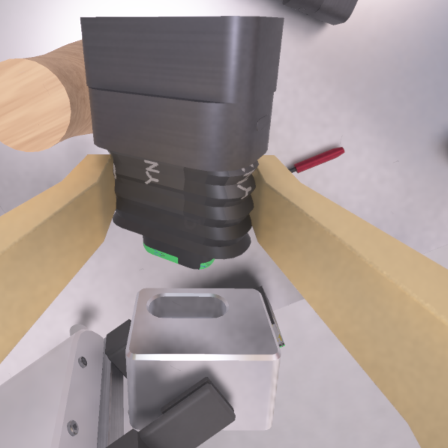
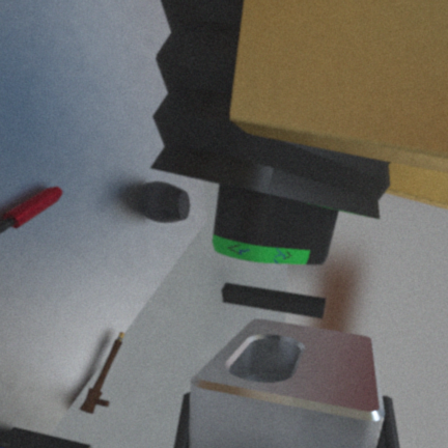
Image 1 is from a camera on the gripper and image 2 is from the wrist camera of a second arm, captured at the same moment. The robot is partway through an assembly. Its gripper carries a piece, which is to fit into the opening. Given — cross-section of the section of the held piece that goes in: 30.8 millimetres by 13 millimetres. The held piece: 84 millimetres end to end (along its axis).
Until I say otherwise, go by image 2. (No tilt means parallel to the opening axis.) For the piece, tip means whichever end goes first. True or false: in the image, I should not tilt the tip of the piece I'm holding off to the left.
True
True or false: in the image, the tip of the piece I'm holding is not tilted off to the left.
False
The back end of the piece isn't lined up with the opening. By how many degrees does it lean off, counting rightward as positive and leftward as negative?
+5°
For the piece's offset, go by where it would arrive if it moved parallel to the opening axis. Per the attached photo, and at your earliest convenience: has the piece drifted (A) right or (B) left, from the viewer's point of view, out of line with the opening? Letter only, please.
B
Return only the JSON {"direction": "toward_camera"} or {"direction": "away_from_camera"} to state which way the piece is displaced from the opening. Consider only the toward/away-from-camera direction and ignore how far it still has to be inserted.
{"direction": "toward_camera"}
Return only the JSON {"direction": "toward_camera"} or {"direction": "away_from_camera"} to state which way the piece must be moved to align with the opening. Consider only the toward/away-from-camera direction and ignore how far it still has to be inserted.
{"direction": "away_from_camera"}
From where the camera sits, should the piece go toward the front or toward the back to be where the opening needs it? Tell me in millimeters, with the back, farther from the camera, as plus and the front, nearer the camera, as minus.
+3.8 mm
